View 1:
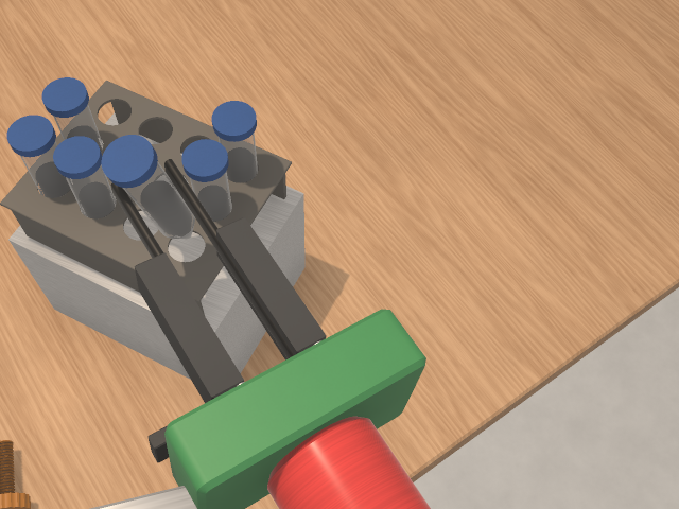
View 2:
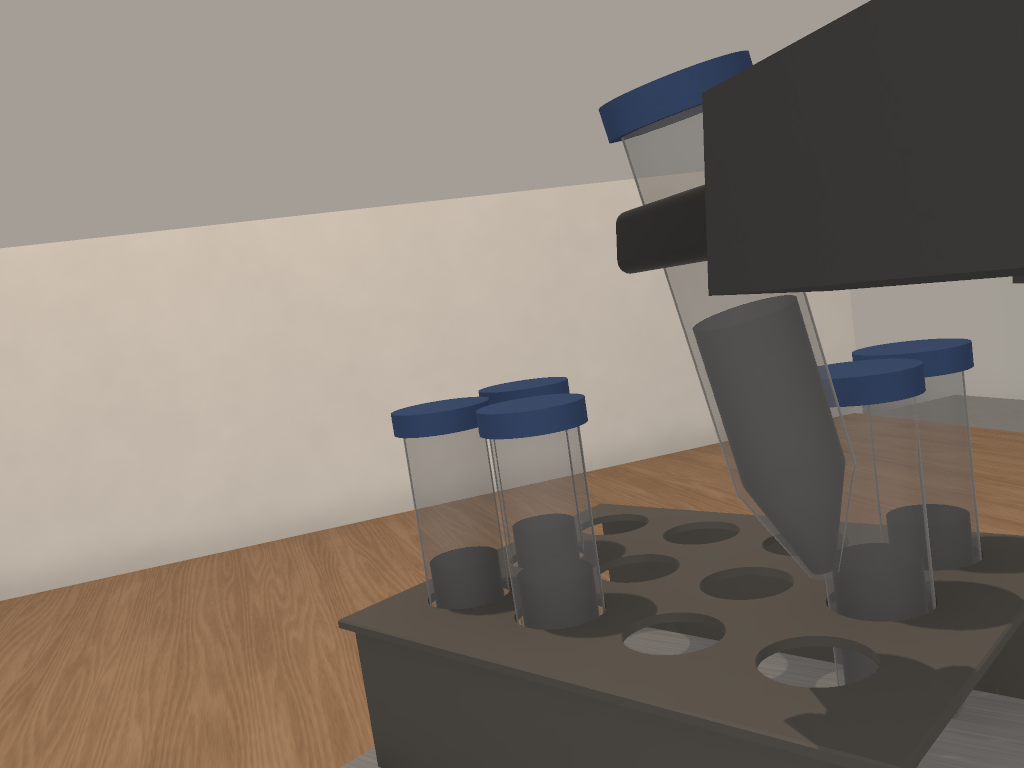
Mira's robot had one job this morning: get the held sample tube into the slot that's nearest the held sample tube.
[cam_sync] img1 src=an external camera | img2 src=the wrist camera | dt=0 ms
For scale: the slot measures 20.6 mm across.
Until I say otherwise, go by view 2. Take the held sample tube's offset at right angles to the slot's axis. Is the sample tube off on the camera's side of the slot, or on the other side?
the camera's side

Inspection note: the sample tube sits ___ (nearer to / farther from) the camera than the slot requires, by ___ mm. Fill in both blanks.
Nearer to, 3 mm

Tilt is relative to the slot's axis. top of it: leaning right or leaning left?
left

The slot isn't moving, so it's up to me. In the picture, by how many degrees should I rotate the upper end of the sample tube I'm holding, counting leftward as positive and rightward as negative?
-10°

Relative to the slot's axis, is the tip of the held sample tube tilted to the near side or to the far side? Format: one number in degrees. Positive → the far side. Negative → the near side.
7

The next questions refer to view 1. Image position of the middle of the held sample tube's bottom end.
[187, 234]

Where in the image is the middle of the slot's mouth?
[186, 245]

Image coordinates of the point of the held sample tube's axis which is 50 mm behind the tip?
[154, 192]

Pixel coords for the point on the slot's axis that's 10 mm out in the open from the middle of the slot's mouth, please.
[183, 236]

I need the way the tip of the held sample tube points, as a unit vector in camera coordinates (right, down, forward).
[0.14, 0.37, 0.92]

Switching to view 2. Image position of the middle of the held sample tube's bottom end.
[824, 572]

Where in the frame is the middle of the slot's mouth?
[815, 660]

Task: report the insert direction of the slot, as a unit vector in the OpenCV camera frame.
[0.15, 0.98, 0.10]

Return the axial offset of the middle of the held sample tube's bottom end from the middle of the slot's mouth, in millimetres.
17 mm

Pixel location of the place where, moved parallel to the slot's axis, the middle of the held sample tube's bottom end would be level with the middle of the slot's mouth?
[834, 666]

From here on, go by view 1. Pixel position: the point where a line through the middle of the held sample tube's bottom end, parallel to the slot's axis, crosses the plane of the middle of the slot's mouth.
[191, 249]
